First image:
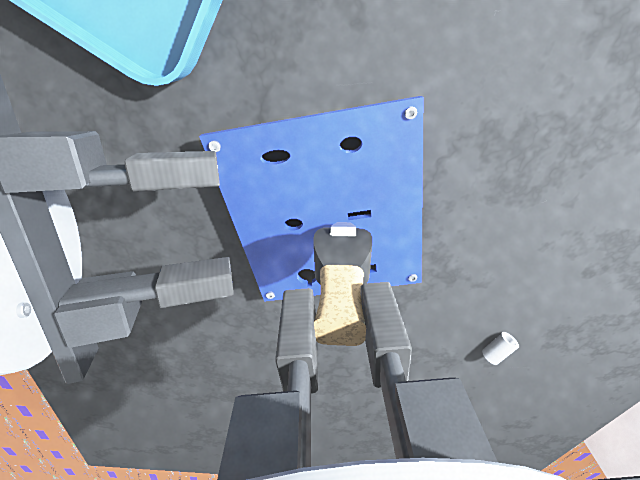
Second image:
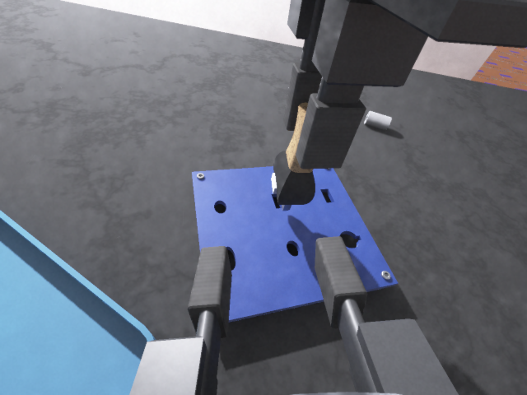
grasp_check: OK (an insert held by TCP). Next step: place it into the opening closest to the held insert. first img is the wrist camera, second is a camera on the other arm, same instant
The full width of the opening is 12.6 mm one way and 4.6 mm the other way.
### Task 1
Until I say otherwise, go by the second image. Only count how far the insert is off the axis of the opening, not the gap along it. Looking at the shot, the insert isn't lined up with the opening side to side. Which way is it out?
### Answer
Right
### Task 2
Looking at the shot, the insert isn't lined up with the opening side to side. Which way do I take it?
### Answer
Left
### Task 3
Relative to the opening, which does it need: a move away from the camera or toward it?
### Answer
away
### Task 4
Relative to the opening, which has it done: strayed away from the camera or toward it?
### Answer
toward
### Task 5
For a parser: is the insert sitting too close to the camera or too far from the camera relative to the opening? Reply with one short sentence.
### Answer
It is too close to the camera.
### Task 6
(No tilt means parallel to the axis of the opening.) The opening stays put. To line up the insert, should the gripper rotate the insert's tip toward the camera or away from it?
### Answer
Rotate the tip 4° toward the camera.
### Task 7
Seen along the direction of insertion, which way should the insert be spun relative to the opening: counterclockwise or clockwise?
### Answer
It should be spun counterclockwise.
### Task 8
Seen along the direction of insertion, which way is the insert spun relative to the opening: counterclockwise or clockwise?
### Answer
It's spun clockwise.
